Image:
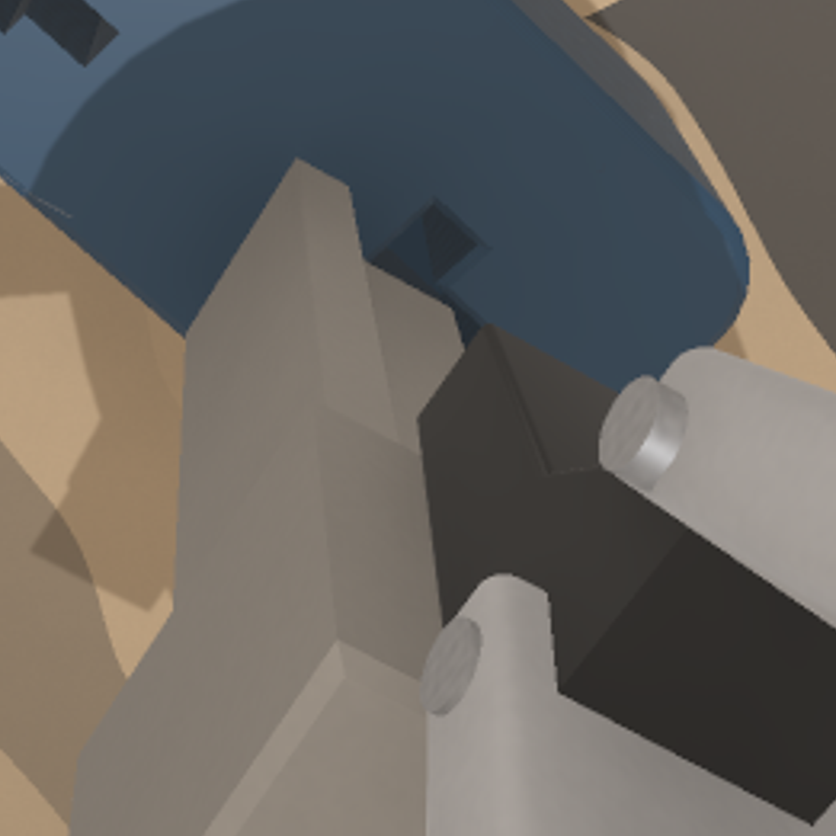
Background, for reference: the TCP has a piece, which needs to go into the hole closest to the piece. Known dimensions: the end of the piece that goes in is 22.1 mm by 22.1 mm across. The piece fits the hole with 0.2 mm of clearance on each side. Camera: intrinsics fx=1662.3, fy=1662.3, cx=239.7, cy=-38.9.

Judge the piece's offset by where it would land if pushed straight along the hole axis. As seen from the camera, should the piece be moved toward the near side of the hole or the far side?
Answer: far

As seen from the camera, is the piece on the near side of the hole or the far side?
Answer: near

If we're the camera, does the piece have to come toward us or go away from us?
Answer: away from us

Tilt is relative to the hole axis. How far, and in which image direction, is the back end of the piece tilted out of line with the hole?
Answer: 2° to the right

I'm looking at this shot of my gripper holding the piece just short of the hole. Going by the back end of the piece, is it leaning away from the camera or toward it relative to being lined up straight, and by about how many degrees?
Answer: Toward the camera, 2°

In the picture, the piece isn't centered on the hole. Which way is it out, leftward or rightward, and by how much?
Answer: Leftward, 9.3 mm

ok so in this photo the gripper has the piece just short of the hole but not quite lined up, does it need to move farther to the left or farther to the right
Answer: farther to the right

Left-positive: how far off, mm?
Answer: 9.3 mm

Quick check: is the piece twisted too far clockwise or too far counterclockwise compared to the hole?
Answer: counterclockwise

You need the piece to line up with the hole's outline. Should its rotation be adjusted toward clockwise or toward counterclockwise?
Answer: It should be adjusted toward clockwise.
